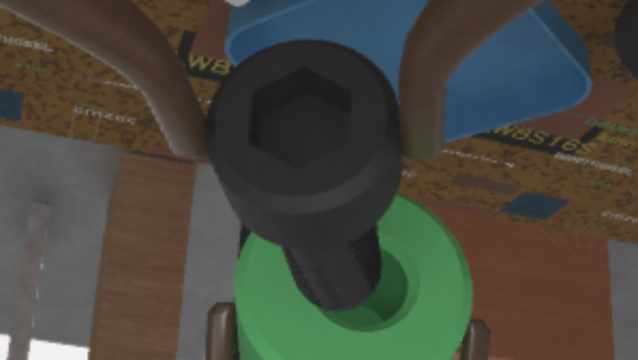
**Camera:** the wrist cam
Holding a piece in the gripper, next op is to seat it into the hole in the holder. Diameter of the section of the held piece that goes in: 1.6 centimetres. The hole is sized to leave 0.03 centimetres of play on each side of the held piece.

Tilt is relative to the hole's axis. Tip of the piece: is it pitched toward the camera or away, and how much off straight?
Away, 8°

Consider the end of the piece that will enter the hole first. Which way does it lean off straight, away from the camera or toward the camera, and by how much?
Away from the camera, 8°

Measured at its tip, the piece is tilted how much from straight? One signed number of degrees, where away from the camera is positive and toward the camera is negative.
+8°

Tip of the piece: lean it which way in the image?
Left

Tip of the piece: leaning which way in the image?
Right

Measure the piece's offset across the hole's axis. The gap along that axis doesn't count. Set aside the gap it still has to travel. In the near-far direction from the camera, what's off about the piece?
It's too near the camera.

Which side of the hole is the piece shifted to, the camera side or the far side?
The camera side, 1.3 mm.

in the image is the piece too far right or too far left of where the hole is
too far left

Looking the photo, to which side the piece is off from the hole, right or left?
Left
